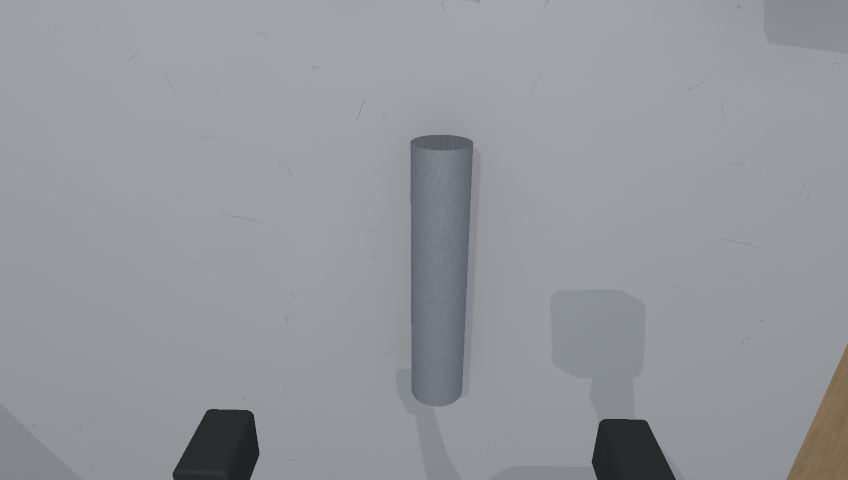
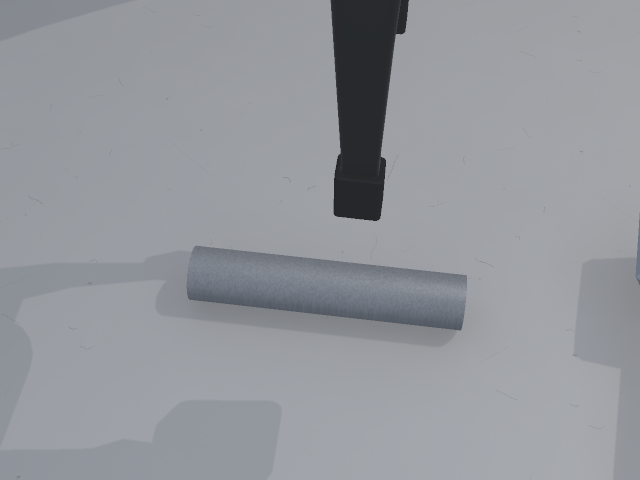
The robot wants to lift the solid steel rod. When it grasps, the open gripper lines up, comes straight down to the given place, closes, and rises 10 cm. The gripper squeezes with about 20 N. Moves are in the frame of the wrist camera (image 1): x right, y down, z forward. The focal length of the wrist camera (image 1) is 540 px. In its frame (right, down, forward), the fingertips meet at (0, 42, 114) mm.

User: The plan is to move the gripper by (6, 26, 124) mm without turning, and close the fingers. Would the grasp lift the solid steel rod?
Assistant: No.
